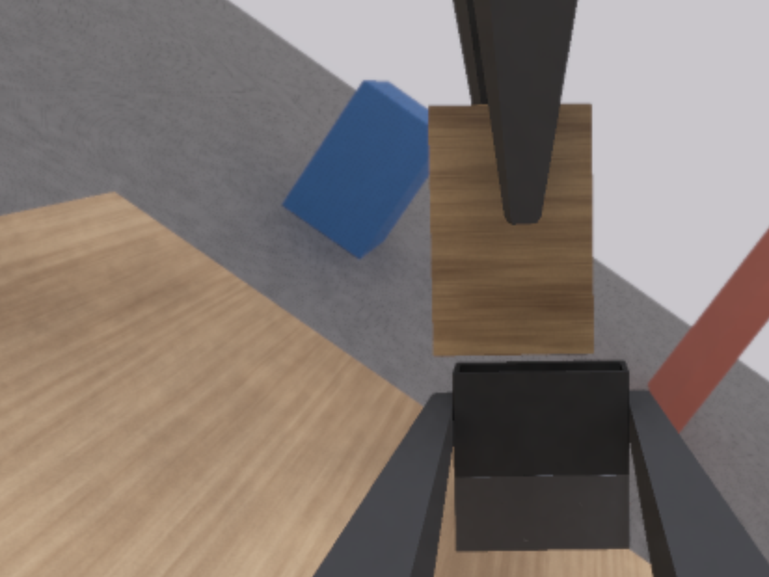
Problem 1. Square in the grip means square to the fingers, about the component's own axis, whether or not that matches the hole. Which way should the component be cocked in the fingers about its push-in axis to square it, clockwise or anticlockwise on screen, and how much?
anticlockwise, 18°

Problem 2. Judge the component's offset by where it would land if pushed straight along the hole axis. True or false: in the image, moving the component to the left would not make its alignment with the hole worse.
False

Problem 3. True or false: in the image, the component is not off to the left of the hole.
False

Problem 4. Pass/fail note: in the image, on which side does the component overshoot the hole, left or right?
Left
